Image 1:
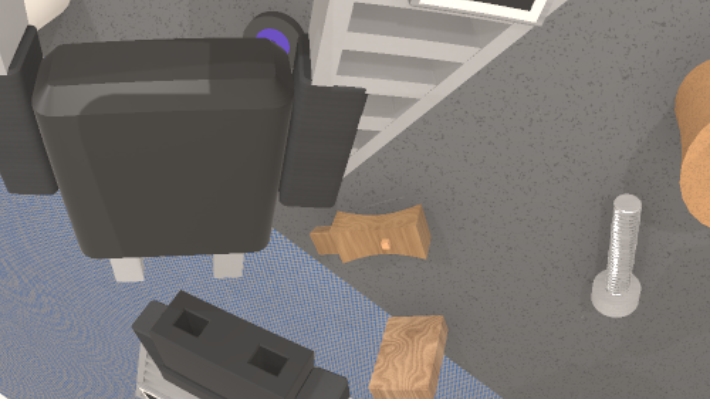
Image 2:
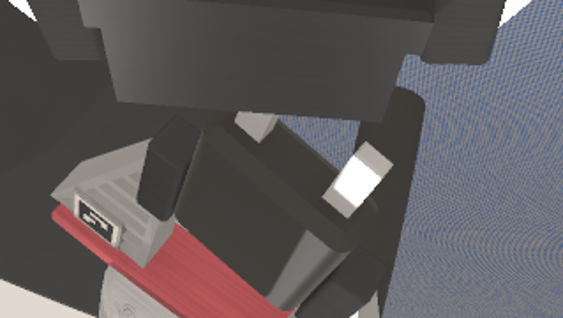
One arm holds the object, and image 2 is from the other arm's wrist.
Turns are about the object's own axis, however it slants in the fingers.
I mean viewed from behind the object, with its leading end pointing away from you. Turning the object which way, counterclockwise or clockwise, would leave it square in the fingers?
clockwise
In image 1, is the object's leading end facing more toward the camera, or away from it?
away
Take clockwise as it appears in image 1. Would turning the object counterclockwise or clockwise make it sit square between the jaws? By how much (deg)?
5.8° clockwise
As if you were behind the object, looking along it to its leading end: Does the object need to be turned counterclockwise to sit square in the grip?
no
